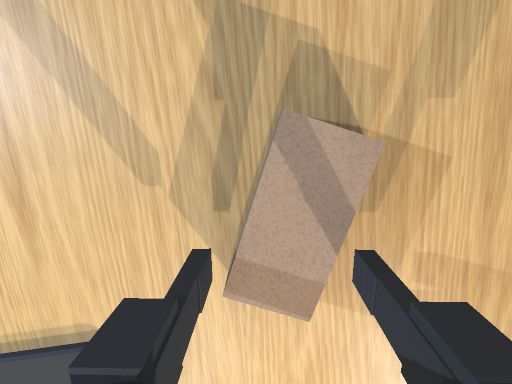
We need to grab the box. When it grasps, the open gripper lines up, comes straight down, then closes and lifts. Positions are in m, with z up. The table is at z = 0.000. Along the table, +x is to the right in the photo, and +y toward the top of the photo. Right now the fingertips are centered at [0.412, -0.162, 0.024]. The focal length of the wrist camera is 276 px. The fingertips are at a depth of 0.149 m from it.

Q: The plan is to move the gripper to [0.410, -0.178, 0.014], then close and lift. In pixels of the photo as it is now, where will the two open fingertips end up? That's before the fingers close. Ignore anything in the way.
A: [214, 281] and [343, 282]

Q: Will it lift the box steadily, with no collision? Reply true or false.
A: true
